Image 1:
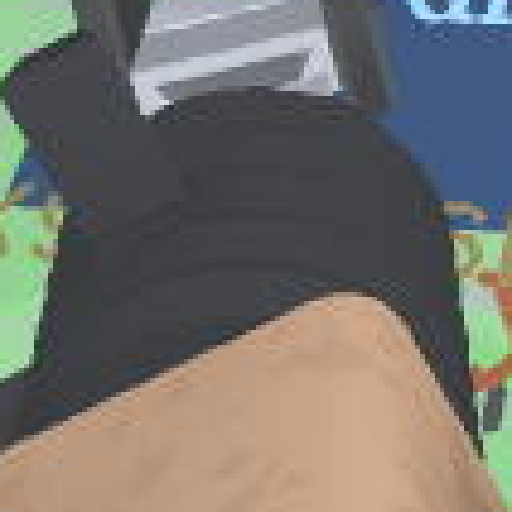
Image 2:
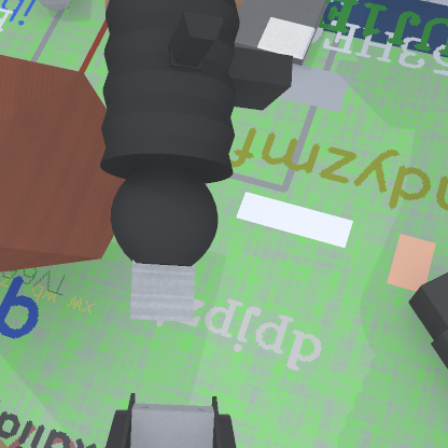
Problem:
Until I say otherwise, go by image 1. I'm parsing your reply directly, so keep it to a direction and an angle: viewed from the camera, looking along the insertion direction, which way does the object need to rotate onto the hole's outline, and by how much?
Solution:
clockwise 13°
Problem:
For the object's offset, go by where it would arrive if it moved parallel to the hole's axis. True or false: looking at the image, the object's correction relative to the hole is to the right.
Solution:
False
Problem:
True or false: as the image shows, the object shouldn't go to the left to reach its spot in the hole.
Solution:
False
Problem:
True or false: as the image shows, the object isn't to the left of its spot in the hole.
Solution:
True
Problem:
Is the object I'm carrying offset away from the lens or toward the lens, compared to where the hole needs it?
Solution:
It's offset toward the lens.
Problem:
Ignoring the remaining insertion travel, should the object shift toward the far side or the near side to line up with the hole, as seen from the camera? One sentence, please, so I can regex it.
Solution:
It should shift toward the far side.
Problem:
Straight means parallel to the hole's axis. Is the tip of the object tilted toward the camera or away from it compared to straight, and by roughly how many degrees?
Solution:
Toward the camera, 4°
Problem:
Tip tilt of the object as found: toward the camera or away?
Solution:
As found, the tip is tilted 4° toward the camera.
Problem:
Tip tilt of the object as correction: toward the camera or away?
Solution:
As correction, the tip should be tilted 4° away from the camera.
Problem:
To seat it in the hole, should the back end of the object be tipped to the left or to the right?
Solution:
left
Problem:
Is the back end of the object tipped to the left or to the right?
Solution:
right
